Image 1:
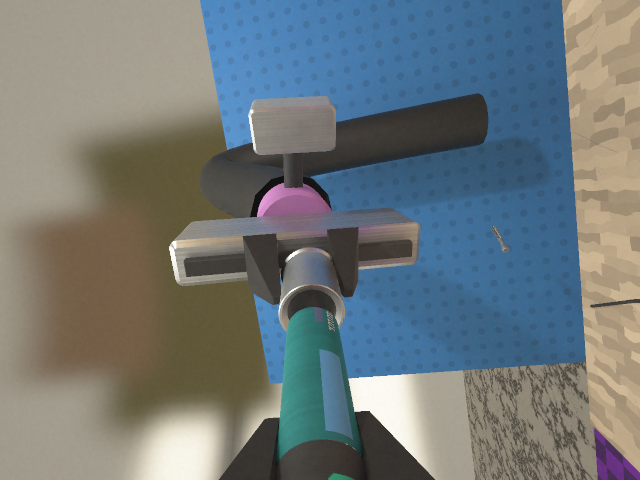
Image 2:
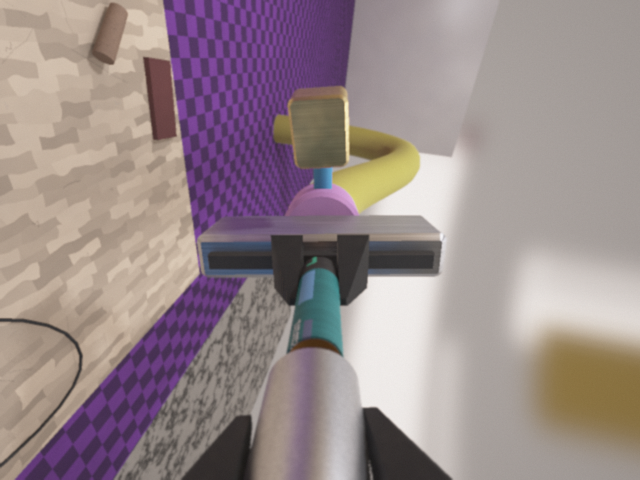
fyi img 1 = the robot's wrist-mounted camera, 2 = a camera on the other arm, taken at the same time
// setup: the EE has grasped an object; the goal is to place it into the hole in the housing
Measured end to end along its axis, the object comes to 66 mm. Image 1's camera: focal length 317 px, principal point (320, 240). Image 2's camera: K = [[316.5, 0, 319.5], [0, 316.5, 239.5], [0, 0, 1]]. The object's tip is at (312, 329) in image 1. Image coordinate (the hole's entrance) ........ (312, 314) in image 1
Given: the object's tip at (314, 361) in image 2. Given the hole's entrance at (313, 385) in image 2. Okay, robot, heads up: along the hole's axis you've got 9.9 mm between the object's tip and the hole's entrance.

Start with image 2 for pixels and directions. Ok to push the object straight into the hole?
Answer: Yes. It's lined up and straight, so guide it straight in.
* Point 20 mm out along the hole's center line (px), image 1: (313, 347)
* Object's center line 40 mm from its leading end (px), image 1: (318, 427)
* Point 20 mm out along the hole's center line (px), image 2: (315, 341)
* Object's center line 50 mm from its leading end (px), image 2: (318, 287)
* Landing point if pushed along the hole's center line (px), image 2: (313, 385)
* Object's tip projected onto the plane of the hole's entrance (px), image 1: (312, 314)
